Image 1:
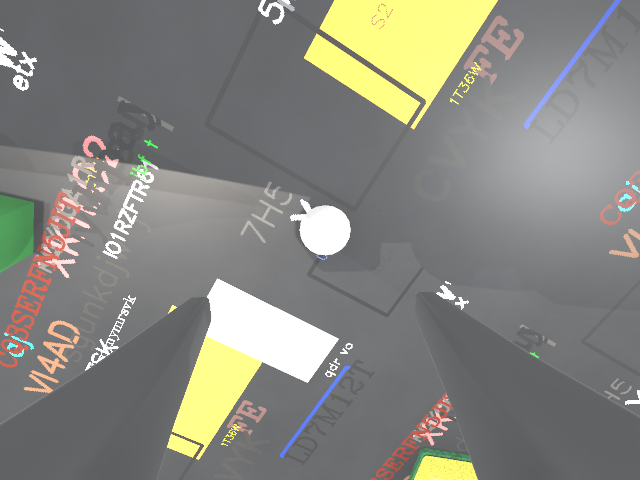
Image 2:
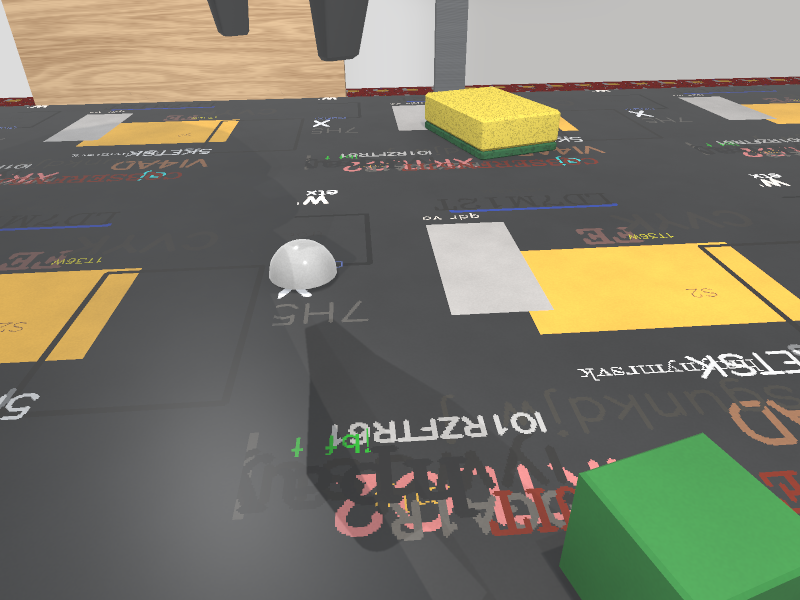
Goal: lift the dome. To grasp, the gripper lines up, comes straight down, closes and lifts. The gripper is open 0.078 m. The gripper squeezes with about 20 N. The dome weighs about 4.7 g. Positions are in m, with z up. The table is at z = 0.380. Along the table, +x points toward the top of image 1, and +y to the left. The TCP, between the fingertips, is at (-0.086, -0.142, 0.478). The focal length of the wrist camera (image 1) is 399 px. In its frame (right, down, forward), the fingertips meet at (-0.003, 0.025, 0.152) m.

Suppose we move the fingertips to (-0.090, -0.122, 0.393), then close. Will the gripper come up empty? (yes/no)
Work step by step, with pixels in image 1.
Open fingertips: (211, 239) and (345, 236)
Their height above the table: 0.013 m
Way in: clear.
The fingers overlap it by 0.003 m from their tips.
They meet a corner or a slope.
That's too steep for friction to hold.
Answer: yes

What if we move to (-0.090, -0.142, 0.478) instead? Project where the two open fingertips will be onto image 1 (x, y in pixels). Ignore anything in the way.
(211, 317) and (414, 312)

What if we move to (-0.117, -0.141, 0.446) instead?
(231, 330) and (392, 326)

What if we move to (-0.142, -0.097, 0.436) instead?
(153, 362) and (302, 358)

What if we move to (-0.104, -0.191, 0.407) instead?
(330, 270) and (467, 267)

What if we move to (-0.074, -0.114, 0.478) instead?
(131, 281) and (344, 276)

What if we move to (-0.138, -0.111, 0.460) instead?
(163, 386) and (330, 382)

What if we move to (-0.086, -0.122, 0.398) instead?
(208, 236) and (345, 233)

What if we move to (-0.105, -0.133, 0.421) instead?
(222, 285) and (369, 282)
